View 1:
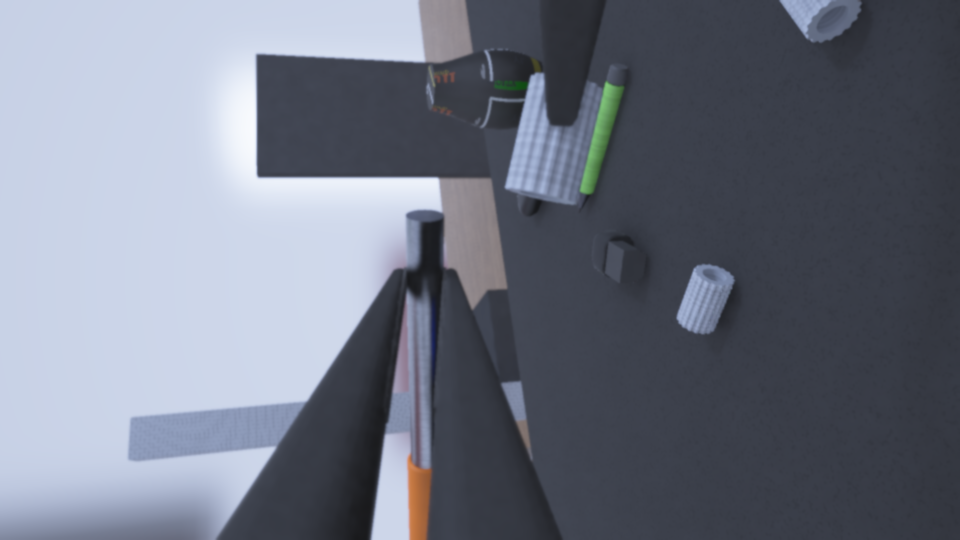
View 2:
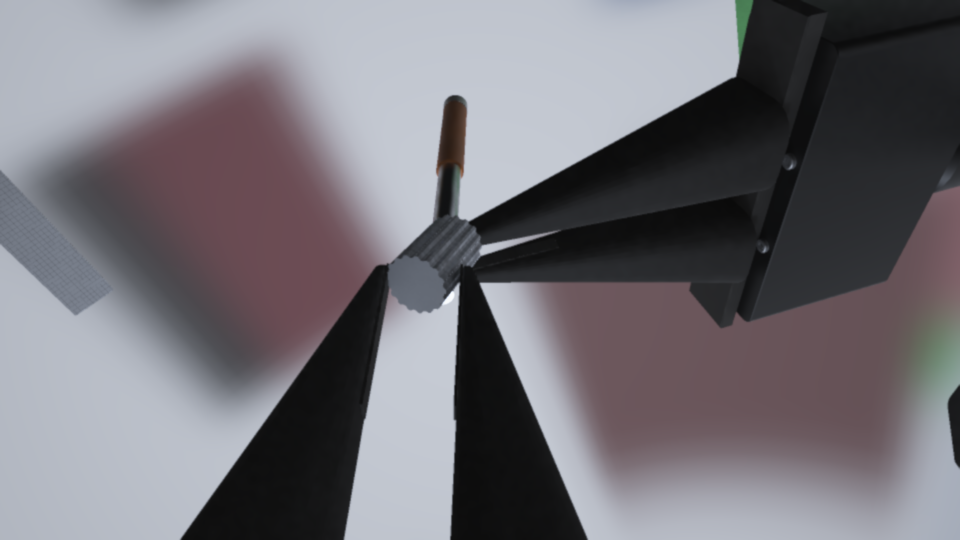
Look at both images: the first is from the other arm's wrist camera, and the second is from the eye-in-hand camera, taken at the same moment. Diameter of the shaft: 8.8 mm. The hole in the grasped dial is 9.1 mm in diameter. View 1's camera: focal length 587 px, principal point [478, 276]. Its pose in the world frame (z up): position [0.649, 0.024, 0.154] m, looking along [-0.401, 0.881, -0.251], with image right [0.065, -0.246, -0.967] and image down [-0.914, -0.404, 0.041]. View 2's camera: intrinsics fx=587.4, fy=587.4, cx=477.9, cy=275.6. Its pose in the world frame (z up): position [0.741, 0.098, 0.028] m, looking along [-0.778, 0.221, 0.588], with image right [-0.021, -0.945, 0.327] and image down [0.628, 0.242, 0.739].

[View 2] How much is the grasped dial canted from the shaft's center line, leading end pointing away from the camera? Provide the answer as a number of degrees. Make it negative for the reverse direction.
8
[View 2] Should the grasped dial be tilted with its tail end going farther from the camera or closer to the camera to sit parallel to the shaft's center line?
farther
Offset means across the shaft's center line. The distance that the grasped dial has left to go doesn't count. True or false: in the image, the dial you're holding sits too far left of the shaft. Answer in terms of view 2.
False
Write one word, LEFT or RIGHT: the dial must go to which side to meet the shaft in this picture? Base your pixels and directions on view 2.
LEFT
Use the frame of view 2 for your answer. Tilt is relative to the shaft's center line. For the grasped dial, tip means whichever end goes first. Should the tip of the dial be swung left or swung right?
It should be swung left.
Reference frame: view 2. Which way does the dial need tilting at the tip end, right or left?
Left
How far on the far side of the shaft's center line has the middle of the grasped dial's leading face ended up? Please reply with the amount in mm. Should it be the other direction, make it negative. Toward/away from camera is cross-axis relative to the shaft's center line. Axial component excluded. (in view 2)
-26.0
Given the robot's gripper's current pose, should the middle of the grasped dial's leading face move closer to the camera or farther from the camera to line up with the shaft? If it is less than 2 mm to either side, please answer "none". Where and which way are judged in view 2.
farther
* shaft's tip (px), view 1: [424, 215]
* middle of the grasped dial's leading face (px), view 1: [540, 196]
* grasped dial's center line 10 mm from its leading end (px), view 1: [551, 149]
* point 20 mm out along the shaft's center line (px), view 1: [424, 125]
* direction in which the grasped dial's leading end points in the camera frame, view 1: [-0.22, 0.97, 0.07]
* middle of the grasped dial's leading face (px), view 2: [454, 241]
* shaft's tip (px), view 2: [439, 294]
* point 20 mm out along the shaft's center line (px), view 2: [434, 343]
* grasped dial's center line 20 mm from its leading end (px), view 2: [421, 278]
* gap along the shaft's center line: 7.5 mm
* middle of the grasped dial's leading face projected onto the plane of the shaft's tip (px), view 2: [455, 224]
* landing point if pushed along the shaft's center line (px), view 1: [538, 230]
